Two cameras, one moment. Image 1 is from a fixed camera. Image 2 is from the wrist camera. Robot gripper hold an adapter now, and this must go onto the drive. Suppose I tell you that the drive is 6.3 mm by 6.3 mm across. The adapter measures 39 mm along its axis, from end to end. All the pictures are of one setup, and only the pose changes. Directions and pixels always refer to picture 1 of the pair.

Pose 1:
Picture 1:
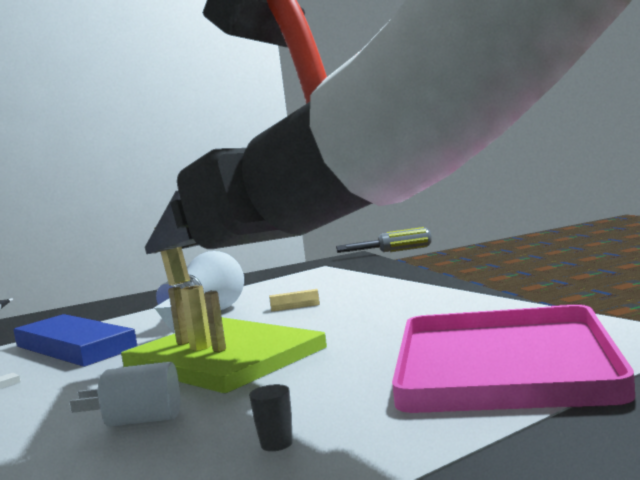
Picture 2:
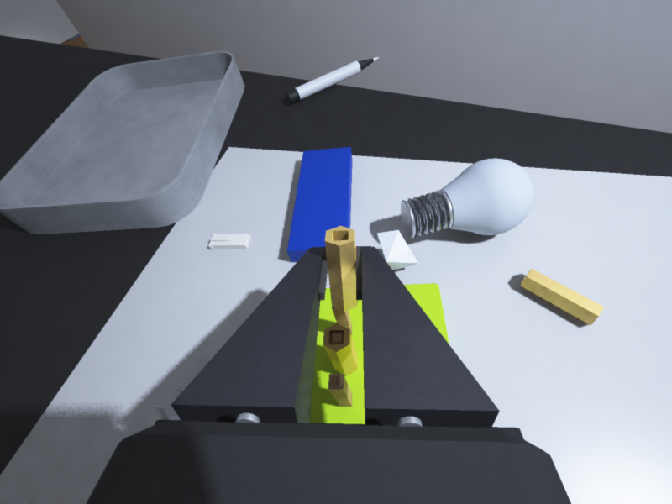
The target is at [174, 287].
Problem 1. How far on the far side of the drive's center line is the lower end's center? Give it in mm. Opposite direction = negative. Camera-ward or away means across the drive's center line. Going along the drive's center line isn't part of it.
+1

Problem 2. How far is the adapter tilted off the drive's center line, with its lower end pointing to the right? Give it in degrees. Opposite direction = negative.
+6

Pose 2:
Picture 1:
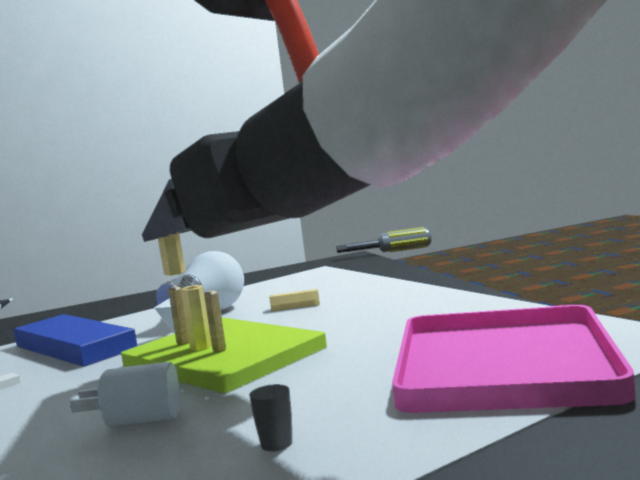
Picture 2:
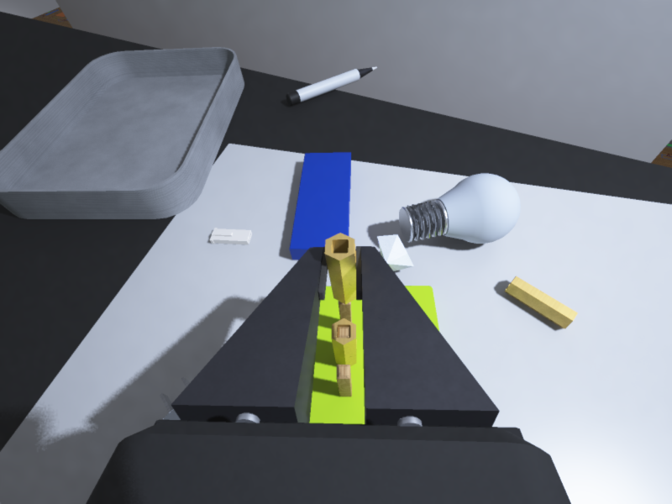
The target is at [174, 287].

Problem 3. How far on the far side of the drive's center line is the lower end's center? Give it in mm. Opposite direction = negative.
-1

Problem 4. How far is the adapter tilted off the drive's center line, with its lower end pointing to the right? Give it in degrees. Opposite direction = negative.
+1

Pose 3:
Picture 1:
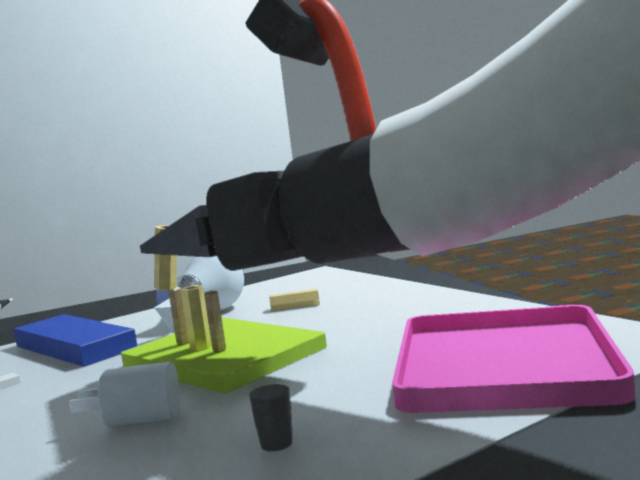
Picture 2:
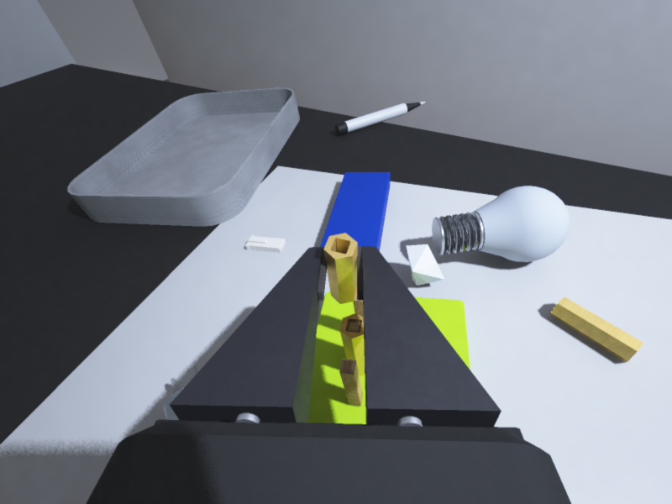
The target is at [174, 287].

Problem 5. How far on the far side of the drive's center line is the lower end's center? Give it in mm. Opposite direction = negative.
-5

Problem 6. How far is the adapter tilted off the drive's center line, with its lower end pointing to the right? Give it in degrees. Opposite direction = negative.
-10

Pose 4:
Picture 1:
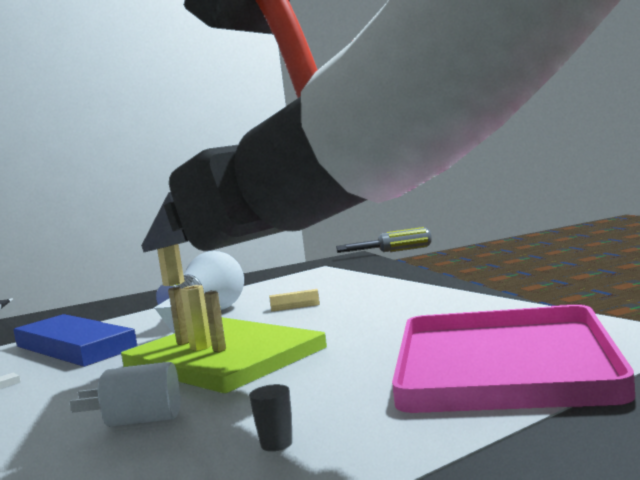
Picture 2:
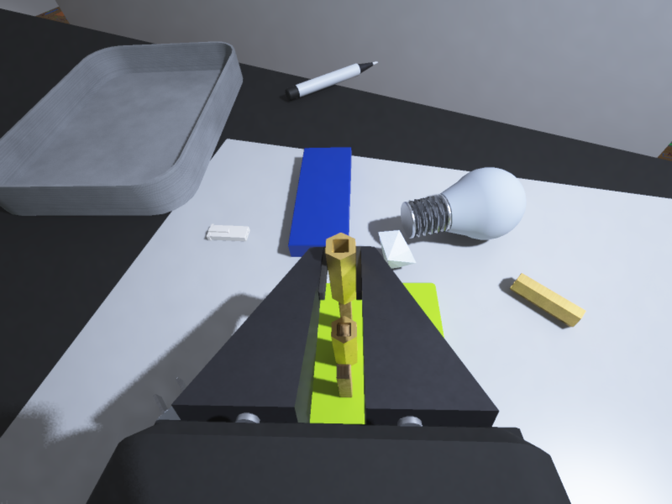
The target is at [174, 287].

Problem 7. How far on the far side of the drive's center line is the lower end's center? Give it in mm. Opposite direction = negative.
0

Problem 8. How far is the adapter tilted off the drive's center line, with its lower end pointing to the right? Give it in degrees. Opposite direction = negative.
0
